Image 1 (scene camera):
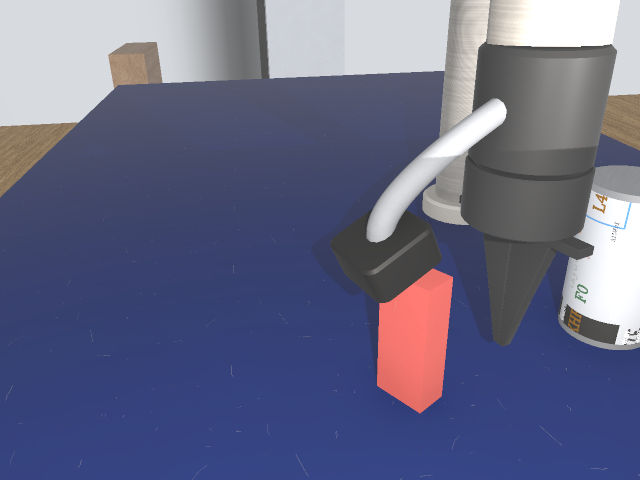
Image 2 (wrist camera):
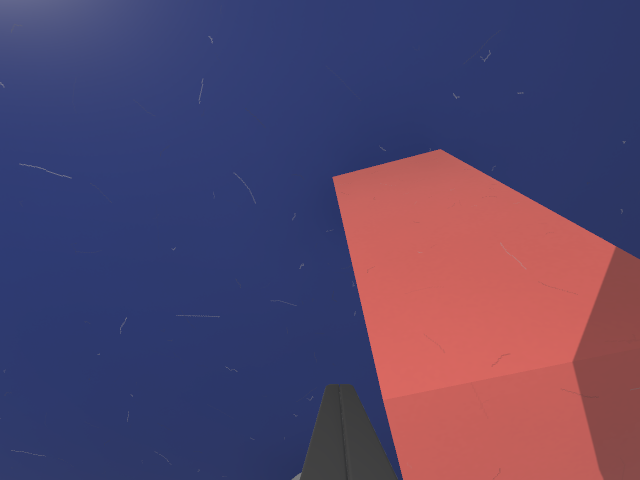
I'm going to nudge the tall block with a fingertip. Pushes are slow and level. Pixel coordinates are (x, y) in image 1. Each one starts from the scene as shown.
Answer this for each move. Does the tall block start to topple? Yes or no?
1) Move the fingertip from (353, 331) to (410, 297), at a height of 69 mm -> Yes
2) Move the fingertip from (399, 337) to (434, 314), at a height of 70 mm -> Yes
